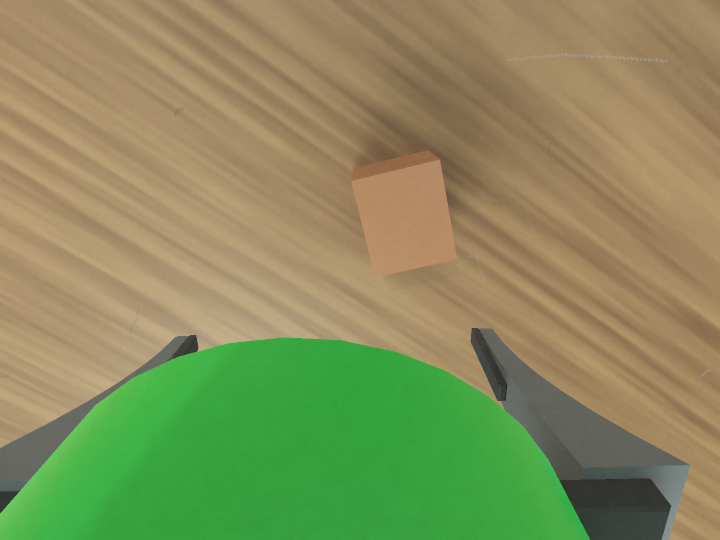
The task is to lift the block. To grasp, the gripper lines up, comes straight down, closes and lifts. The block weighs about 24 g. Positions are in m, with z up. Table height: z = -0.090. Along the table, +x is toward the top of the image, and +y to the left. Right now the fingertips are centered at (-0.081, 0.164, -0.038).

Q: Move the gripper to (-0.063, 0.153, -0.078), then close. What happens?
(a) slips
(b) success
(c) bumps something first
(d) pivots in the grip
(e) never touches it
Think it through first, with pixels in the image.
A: Open fingertips: (260, 243) and (481, 236)
Their height above the table: 0.012 m
Way in: clear.
The fingers overlap it by 0.017 m from their tips.
Width at the pads: 0.028 m
Once gripped, the pads press on it head-on.
Weight: about 24 g
Center of mass: (402, 211), 0.011 m horizontally from the middle of where it's gripped
The pads can hold that.
Answer: b
